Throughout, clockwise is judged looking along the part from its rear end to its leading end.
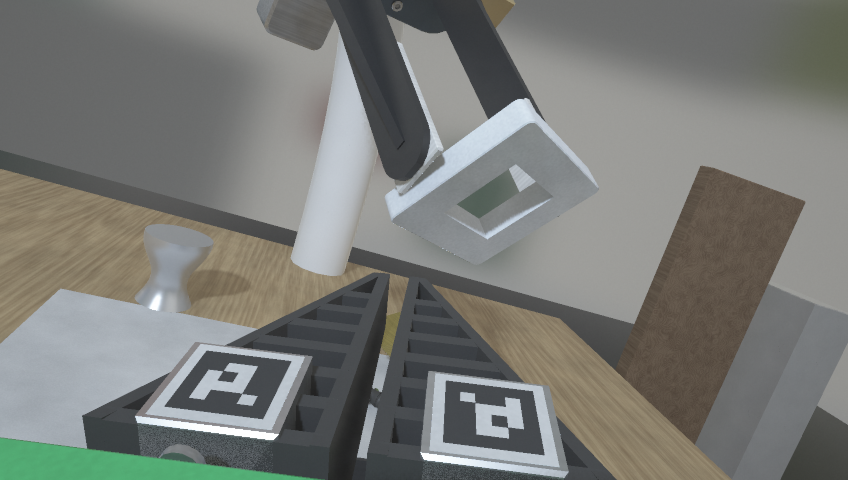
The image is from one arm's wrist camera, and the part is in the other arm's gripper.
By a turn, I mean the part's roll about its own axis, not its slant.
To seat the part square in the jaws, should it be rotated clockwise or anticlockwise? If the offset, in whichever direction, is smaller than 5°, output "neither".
Clockwise
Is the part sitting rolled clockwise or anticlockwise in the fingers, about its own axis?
Anticlockwise
